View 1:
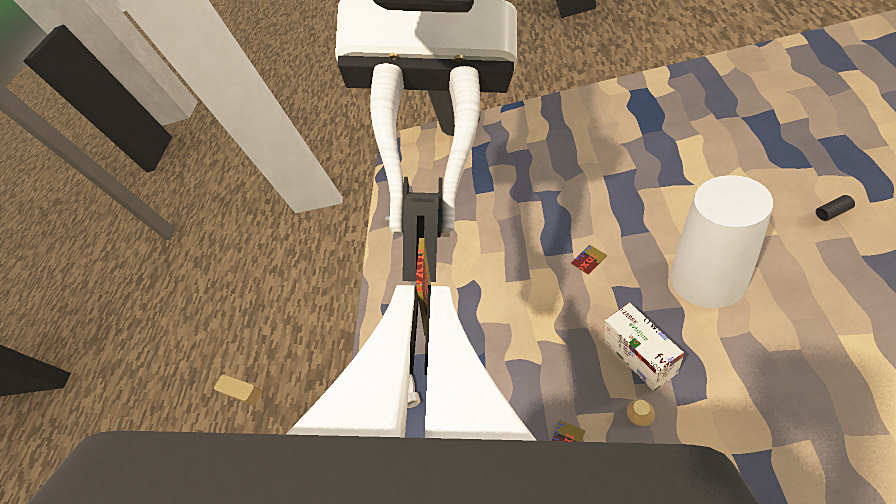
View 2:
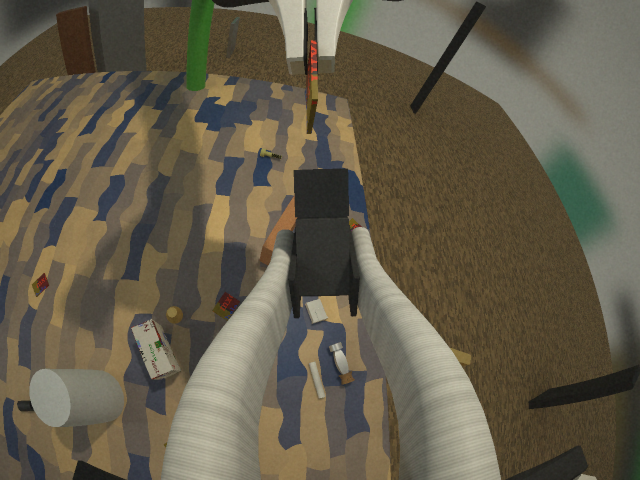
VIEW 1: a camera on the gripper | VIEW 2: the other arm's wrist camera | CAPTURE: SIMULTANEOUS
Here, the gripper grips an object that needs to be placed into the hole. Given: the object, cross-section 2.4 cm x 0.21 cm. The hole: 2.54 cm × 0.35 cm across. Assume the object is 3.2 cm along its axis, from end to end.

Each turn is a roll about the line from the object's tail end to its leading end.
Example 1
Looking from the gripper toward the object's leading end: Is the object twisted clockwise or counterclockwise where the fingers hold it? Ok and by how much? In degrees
8 degrees counterclockwise

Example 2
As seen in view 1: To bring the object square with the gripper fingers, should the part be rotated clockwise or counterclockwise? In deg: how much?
8 degrees clockwise
